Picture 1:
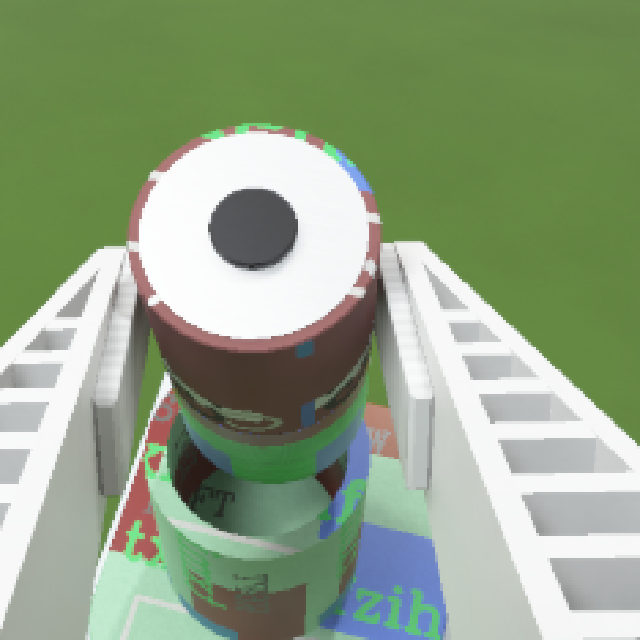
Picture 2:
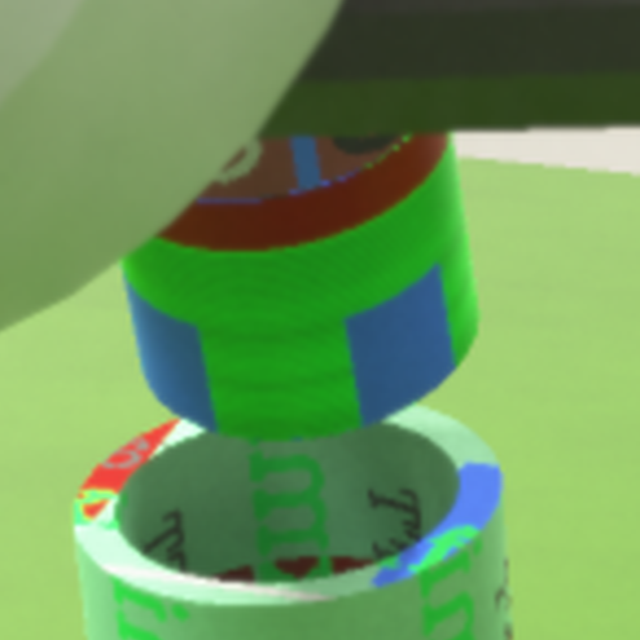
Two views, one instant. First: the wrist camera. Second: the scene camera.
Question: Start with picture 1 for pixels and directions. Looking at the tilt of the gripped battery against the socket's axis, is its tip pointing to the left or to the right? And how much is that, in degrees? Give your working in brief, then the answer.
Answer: Tip at (273, 392)
50 mm back along its center line: (253, 230)
If it were straight, that would be at (270, 161)
The difference has a component of 18.4 px to the left
At about 9.66 px/mm, that's 18.4 / 9.66 = 1.9 mm
Its rear end leans asin(1.9 / 50) = 2° that way, so its tip points to the right
=> Right, 2°

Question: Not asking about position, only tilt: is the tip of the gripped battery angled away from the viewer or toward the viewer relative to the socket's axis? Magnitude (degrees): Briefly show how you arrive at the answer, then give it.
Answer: Tip at (273, 392)
50 mm back along its center line: (253, 230)
If it were straight, that would be at (270, 161)
The difference has a component of 64.3 px toward the viewer
At about 7.58 px/mm, that's 64.3 / 7.58 = 8.5 mm
Its rear end leans asin(8.5 / 50) = 10° that way, so its tip points away from the viewer
=> Away, 10°

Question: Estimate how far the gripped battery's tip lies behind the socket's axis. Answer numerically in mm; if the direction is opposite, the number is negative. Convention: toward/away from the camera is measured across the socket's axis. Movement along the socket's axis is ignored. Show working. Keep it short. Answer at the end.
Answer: Picture 1: tip at (273, 392), socket at (257, 449)
Picture 2: tip at (309, 337), socket at (286, 496)
Let g be the gap along the axis, d the offset away from picture 1's camera, and s the offset to the right in picture 1
s ≈ 2.5 mm
In picture 1 it looks 7.7 mm out along the axis: 0.44 g + 0.9 d - 0.01 s = 7.7
In picture 2 it looks 11.8 mm out along the axis: 0.87 g + 0.48 d - 0.09 s = 11.8
Solving: g = 12.4 mm, d = 2.5 mm
=> 2.5
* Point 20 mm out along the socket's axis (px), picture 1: (254, 381)
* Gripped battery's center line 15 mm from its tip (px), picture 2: (281, 177)
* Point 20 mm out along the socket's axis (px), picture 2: (264, 264)
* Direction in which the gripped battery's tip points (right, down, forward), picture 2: [0.23, 0.73, 0.64]
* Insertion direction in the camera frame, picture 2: [0.15, 0.83, 0.53]
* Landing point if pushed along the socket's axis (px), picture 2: (322, 479)
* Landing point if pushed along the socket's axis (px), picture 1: (273, 432)
